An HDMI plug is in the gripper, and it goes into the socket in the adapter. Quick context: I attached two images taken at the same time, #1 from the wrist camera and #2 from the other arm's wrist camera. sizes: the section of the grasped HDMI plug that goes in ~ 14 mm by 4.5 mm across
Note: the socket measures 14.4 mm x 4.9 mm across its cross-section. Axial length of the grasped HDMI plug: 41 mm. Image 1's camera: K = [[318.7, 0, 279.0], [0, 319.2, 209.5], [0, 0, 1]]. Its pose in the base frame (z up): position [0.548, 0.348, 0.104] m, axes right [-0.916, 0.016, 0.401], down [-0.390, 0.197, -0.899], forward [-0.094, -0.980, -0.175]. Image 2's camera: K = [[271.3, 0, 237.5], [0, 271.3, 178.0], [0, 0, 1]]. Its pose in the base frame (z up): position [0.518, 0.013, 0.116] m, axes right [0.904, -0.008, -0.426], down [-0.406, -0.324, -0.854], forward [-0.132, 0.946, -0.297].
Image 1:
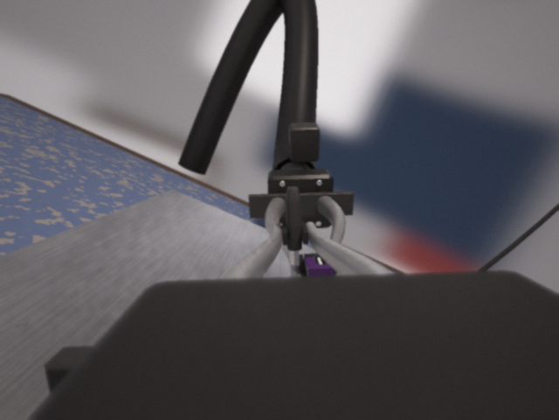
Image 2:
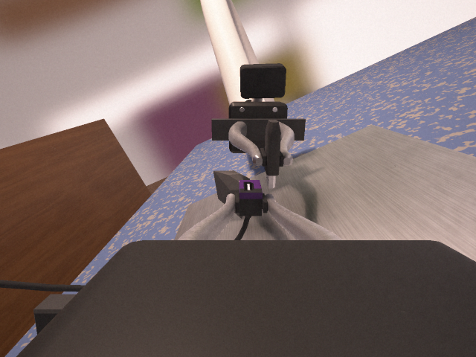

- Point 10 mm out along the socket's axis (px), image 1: [319, 242]
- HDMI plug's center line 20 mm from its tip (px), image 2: [271, 155]
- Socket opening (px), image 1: [319, 259]
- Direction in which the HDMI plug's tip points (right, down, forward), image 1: [0.03, 0.98, 0.20]
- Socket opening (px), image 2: [248, 186]
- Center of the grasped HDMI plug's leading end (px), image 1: [294, 261]
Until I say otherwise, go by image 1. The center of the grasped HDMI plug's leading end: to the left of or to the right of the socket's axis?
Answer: Left
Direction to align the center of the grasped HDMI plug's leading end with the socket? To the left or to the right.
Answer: Right
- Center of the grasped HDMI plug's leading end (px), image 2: [270, 184]
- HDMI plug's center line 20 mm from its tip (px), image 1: [293, 226]
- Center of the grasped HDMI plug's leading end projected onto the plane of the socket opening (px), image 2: [270, 185]
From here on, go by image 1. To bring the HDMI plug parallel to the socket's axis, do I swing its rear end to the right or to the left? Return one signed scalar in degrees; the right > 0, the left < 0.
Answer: 0.0
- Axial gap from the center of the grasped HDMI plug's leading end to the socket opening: 0.2 mm
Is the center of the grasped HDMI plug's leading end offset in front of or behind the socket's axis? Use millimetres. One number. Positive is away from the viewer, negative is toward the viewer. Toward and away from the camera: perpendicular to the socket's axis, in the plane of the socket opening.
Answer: -3.0
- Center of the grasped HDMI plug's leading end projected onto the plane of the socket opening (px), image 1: [294, 261]
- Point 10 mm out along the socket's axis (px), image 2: [248, 171]
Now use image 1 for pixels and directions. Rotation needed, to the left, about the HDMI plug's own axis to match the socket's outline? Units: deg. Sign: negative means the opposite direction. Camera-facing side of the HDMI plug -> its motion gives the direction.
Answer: 0.0
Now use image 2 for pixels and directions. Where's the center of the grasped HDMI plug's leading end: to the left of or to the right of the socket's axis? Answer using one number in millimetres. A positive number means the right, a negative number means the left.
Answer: 14.2
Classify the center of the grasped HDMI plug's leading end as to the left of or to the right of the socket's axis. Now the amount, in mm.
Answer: Right, 14.2 mm
